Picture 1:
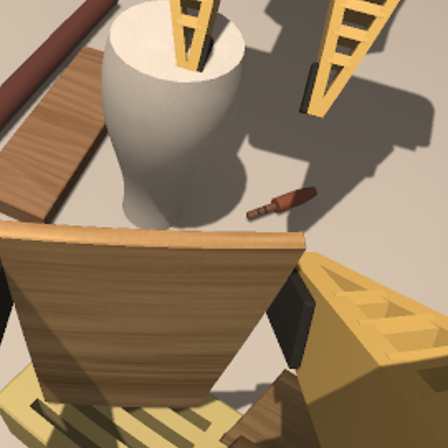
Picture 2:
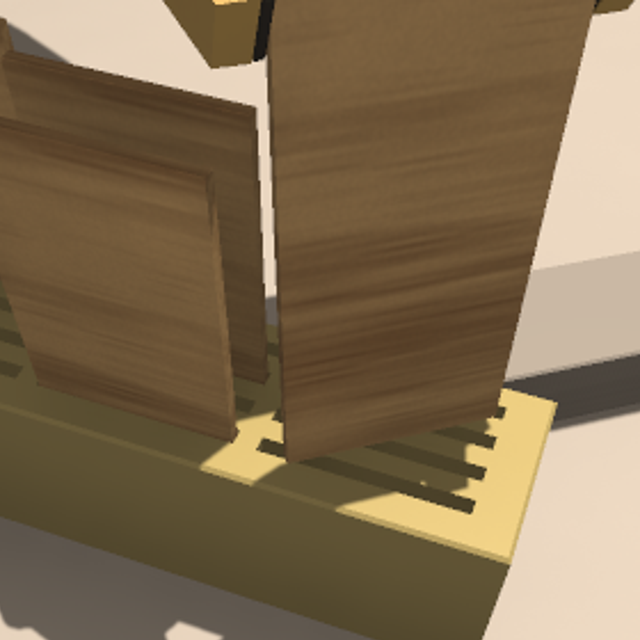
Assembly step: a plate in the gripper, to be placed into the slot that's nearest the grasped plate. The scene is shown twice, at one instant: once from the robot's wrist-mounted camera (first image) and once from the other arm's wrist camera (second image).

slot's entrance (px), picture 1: [129, 406]
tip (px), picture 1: [121, 402]
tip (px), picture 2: [391, 435]
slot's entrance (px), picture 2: [377, 443]
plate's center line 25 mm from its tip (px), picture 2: [402, 324]
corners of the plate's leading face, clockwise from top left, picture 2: [283, 454], [489, 407], [495, 417], [287, 464]
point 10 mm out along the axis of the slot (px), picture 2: [381, 405]
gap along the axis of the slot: 2 mm
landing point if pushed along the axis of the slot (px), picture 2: [390, 443]
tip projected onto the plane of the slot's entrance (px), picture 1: [121, 404]

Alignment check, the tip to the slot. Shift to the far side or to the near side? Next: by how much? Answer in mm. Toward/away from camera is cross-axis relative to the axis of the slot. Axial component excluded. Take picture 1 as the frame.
0 mm

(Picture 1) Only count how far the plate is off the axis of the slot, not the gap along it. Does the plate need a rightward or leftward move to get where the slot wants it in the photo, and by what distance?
Rightward, 2 mm

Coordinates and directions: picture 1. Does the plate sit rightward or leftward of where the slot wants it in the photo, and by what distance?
Leftward, 2 mm

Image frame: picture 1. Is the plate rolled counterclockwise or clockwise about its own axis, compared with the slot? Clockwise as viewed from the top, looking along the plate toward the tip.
counterclockwise

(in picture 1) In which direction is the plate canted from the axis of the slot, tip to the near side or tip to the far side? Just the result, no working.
far side

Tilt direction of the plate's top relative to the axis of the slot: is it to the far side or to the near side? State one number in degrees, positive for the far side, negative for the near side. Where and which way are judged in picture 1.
-2
